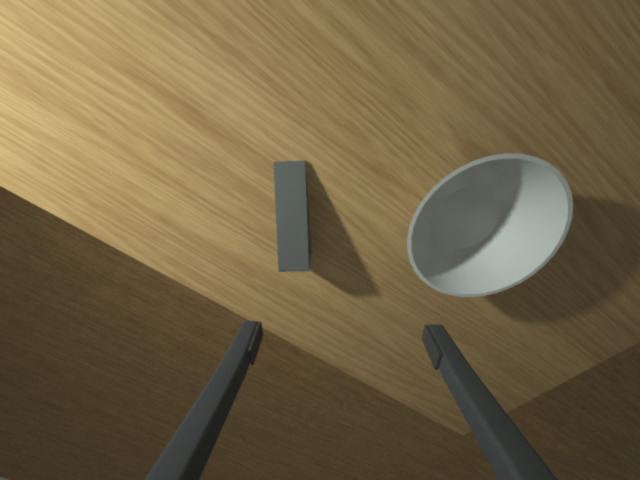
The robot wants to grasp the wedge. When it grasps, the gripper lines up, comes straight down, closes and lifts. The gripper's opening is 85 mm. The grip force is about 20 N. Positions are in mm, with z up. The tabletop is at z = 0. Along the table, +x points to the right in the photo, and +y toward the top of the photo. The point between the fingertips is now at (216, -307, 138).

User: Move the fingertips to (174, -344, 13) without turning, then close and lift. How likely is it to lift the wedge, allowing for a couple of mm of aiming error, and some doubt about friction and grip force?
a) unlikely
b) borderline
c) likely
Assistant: a
